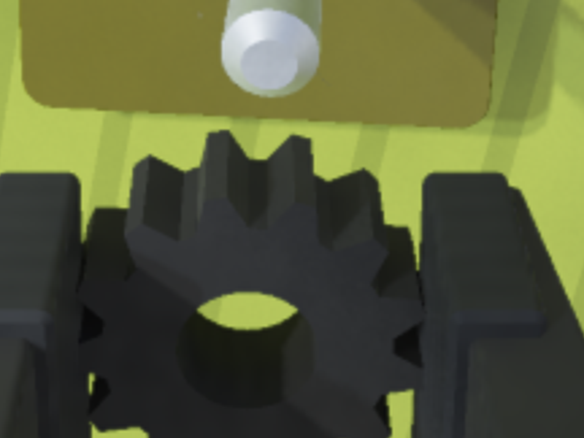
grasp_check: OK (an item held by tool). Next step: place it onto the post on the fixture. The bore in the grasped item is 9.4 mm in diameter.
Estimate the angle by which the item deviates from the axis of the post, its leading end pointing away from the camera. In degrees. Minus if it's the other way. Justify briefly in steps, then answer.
Leading end at [247, 274]
10 mm back along its center line: [246, 376]
If it were straight, that would be at [236, 376]
The difference has a component of 1.3 px towards the camera
At about 12.39 px/mm, that's 1.3 / 12.39 = 0.1 mm
Its tail end leans asin(0.1 / 10) = 1° that way, so its leading end points away from the camera
So: +1

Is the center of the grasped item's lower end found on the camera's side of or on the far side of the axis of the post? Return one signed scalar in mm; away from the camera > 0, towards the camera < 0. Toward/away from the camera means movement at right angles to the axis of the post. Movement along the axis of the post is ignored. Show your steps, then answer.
Leading end at [247, 274], post at [268, 64]
Gap along the axis ≈ 25.1 mm
Pushed straight on, it lands at [267, 87]
Its miss has a component of 22.3 px away from the camera
Scale that way ≈ 9.96 px/mm
Offset = 22.3 / 9.96 = 2.2 mm
So: +2.2

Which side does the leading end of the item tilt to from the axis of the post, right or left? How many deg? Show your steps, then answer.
Leading end at [247, 274]
10 mm back along its center line: [246, 376]
If it were straight, that would be at [236, 376]
The difference has a component of 10.5 px right
At about 15.41 px/mm, that's 10.5 / 15.41 = 0.7 mm
Its tail end leans asin(0.7 / 10) = 4° that way, so its leading end points left
So: left, 4°

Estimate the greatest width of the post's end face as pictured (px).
57 px

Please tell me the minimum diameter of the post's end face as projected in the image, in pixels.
50 px

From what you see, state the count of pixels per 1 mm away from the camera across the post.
10.0

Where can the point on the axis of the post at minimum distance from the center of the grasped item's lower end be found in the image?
[248, 248]
